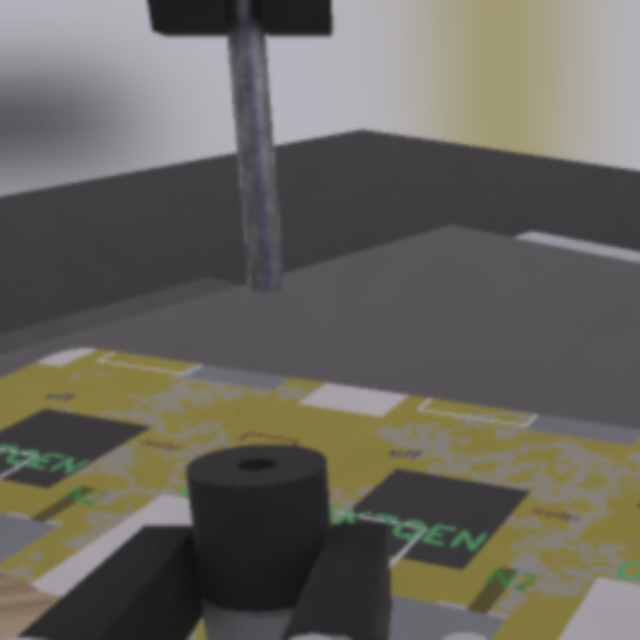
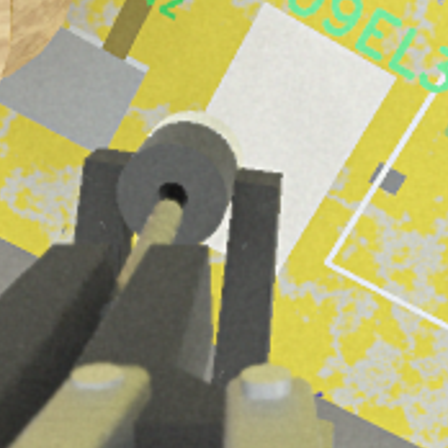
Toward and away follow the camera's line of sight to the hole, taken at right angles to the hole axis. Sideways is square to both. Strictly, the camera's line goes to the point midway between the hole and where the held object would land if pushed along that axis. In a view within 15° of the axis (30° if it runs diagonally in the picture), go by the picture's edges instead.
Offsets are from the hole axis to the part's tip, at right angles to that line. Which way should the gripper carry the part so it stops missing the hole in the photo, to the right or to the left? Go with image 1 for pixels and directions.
It should carry it to the left.
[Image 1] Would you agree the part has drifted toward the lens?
No
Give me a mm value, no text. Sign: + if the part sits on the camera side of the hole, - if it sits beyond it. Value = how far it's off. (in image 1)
-3.4
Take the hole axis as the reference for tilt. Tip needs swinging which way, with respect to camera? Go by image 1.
Toward the camera.
